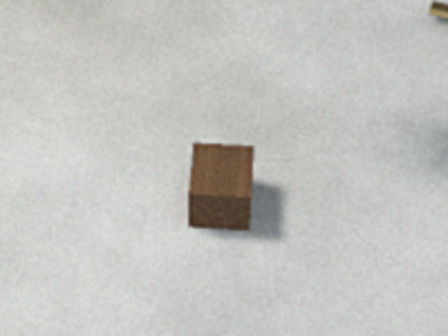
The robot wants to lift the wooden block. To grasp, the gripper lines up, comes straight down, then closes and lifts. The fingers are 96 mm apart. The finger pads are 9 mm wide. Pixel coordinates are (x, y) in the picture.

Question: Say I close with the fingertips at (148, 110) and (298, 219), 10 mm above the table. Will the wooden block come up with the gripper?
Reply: No.
